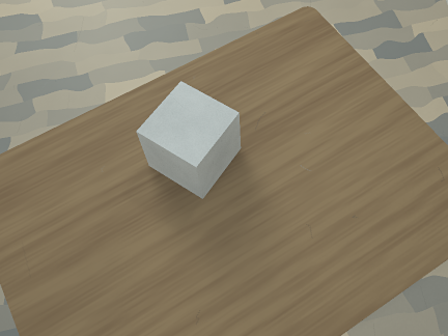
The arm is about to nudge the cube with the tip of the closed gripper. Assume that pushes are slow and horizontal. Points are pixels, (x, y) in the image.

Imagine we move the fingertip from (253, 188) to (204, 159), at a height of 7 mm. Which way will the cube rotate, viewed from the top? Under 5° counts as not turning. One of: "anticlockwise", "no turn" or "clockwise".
no turn
